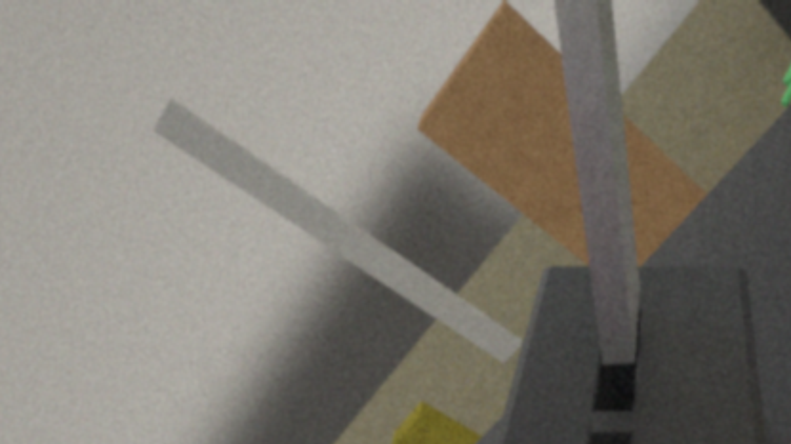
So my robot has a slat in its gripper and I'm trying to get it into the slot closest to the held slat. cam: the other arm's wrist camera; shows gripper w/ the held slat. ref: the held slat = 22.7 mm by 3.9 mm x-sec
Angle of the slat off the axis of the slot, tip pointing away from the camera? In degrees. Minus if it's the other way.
-6

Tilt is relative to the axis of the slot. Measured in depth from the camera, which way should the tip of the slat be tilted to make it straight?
Away from the camera

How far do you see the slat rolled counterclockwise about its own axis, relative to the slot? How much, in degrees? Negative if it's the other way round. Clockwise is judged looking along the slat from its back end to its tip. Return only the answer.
1

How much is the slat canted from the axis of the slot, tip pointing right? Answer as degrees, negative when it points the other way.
3

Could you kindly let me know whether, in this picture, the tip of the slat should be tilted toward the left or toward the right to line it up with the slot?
The tip should be tilted toward the left.

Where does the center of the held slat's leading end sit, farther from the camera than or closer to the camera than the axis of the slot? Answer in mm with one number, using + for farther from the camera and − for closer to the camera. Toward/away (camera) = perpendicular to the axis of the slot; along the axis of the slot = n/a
1.5
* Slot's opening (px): [619, 355]
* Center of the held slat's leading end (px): [622, 322]
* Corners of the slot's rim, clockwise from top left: [607, 309], [641, 309], [633, 410], [593, 409]
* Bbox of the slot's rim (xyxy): [593, 309, 641, 410]
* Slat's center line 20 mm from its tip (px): [605, 166]
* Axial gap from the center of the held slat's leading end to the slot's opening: 4.2 mm
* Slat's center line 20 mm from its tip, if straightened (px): [613, 172]
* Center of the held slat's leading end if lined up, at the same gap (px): [617, 329]
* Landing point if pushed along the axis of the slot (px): [624, 349]
